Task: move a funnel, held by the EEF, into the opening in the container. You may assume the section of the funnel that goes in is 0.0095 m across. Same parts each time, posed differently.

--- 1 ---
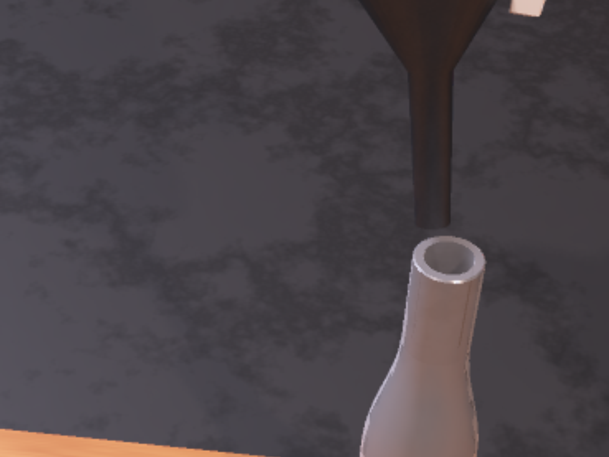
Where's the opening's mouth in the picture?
(449, 257)

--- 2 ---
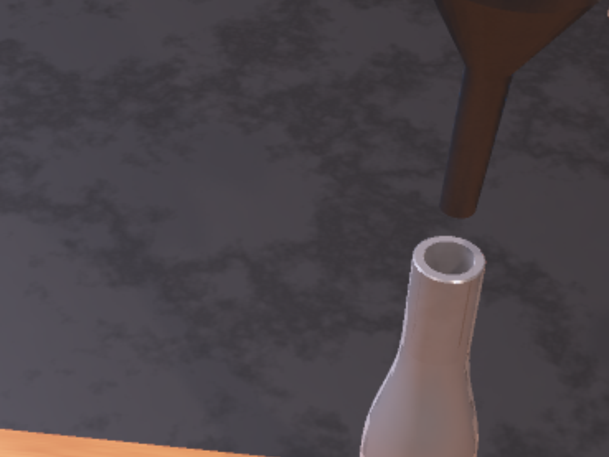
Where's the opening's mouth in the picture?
(449, 257)

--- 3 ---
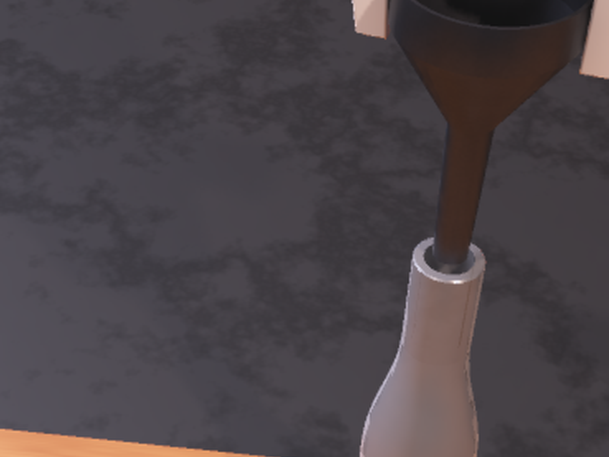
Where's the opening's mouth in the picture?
(449, 257)

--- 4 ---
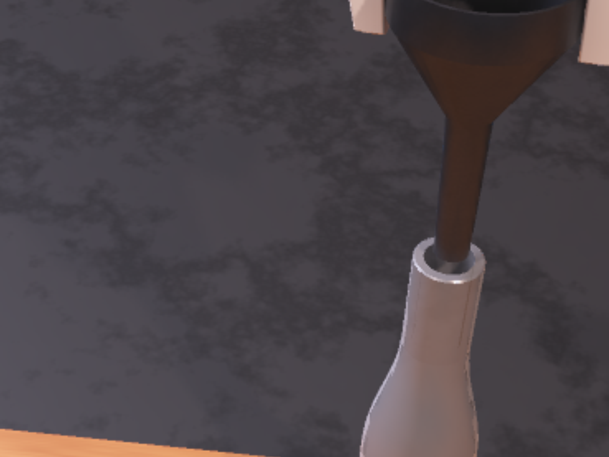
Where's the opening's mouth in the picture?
(449, 257)

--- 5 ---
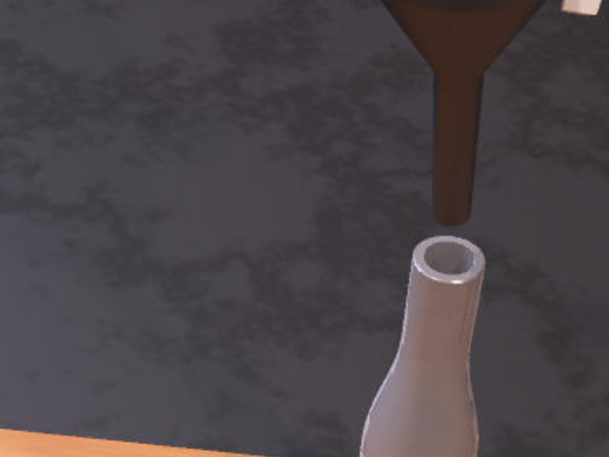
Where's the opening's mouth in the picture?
(449, 257)

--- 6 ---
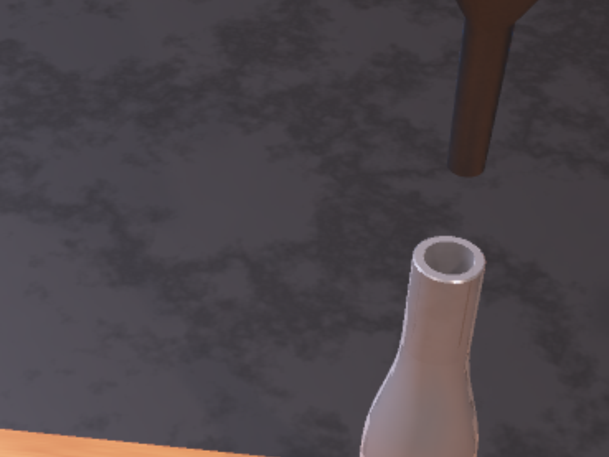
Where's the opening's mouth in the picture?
(449, 257)

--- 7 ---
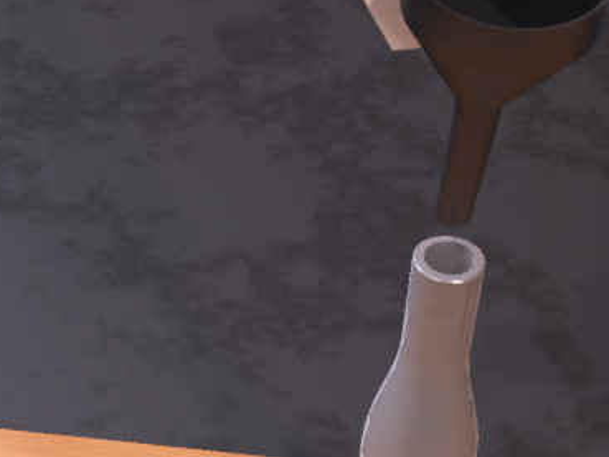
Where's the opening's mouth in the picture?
(449, 257)

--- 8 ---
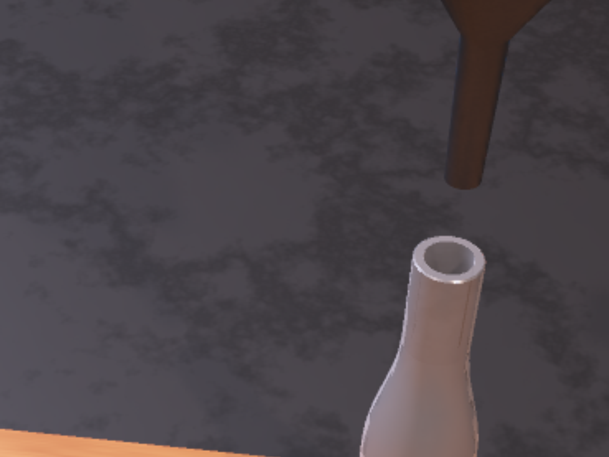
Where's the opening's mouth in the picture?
(449, 257)
